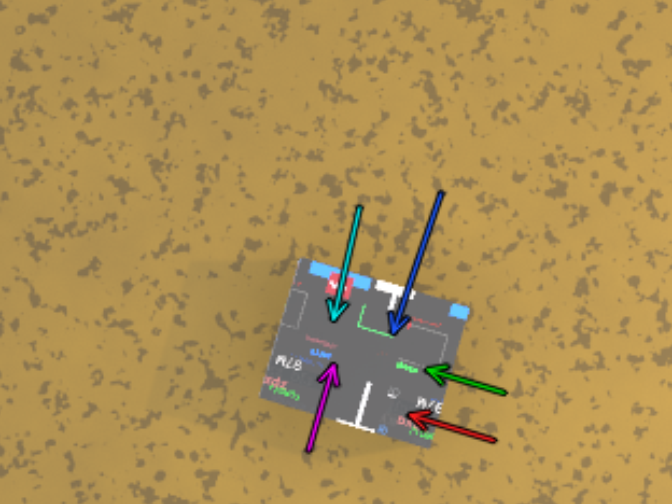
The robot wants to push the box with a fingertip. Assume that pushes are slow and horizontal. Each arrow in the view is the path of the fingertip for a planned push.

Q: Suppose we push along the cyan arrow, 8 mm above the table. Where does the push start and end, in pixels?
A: From [359, 207] to [333, 319]

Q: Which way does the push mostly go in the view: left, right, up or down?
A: down

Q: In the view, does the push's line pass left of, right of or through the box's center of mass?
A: Left of it

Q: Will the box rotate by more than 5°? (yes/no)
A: yes
